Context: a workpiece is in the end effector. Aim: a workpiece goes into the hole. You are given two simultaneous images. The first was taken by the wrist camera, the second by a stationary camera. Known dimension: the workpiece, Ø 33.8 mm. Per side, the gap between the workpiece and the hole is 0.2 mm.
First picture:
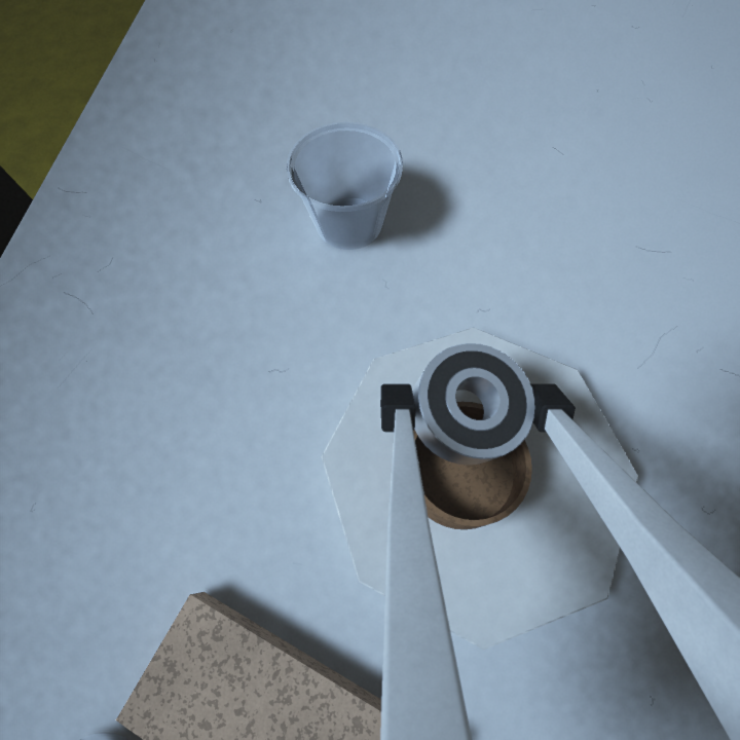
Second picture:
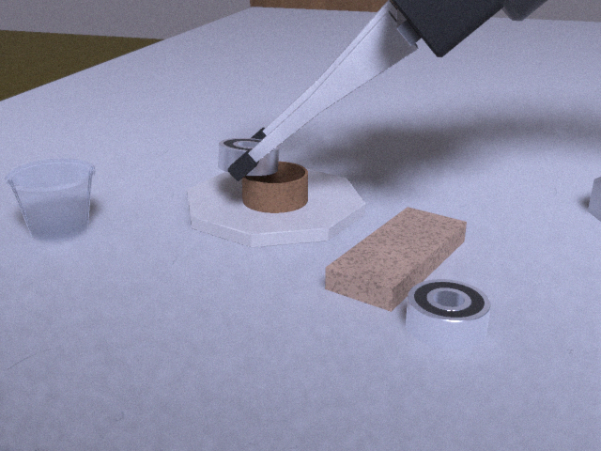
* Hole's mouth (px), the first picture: [468, 460]
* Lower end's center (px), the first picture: [463, 409]
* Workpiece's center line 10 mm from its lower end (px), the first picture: [474, 401]
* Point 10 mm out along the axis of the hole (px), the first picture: [475, 453]
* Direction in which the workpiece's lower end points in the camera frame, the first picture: [-0.10, 0.33, 0.94]
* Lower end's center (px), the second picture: [248, 167]
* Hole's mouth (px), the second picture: [275, 172]
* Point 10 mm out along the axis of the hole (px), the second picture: [274, 155]
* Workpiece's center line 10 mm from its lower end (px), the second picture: [249, 150]
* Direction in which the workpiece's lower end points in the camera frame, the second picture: [-0.08, 0.94, 0.32]
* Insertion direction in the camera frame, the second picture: [-0.01, 0.91, 0.41]
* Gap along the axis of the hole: 2 mm
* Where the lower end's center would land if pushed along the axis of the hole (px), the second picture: [248, 171]
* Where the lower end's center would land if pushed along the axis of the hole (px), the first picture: [462, 411]

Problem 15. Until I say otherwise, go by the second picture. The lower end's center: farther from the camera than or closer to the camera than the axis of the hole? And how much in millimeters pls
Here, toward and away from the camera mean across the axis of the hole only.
2 mm farther

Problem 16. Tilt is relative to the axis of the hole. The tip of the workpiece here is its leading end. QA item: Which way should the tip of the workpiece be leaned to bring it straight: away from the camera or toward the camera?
The tip should be leaned 5.5° away from the camera.

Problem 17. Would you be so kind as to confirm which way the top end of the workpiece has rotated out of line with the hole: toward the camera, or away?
Away

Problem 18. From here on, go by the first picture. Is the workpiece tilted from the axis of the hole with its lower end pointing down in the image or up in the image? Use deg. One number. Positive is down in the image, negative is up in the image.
-3.6

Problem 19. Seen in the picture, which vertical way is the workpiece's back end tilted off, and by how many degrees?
Down, 3.6°

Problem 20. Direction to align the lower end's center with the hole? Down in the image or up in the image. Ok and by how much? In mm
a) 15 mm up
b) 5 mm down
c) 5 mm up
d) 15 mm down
d
